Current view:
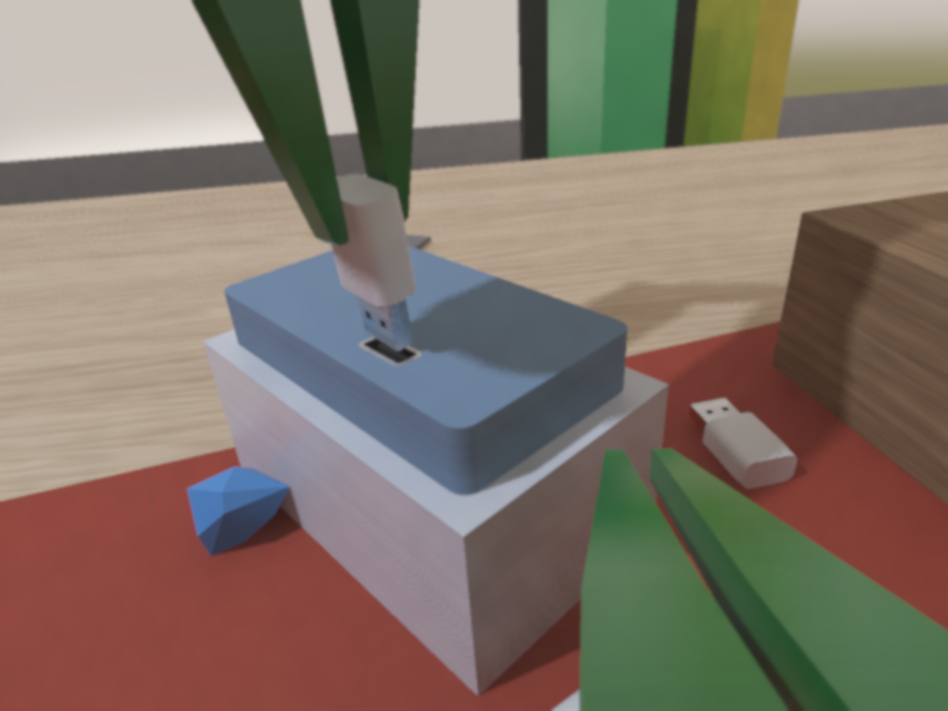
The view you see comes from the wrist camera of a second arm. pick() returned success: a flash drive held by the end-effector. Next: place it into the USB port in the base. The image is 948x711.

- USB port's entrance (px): (389, 349)
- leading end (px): (389, 337)
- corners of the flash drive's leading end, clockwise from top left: (364, 331), (381, 322), (414, 342), (397, 352)
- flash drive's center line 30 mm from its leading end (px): (360, 205)
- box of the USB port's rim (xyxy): [362, 335, 418, 364]
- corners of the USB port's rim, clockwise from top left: (362, 344), (381, 335), (418, 354), (398, 364)
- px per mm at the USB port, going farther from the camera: 2.3
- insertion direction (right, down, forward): [0.06, 0.86, 0.50]
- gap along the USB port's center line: 1.7 mm
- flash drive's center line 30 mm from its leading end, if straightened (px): (369, 199)
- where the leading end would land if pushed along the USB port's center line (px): (390, 344)
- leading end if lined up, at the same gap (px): (388, 342)
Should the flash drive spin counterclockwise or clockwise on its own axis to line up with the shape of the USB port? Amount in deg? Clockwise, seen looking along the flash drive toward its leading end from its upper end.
counterclockwise, 2°
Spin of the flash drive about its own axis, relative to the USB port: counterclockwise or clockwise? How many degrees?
clockwise, 2°
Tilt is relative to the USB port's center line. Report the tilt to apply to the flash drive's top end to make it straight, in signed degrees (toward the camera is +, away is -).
-6°
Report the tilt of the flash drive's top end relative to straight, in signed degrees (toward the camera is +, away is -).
+6°
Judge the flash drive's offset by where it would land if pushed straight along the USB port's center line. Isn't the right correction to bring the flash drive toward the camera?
Yes
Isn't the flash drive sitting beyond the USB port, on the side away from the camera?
Yes
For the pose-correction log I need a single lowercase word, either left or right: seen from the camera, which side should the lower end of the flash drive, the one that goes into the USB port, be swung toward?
left
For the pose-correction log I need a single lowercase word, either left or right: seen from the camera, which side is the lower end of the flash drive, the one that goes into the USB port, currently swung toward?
right
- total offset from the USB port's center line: 2.2 mm
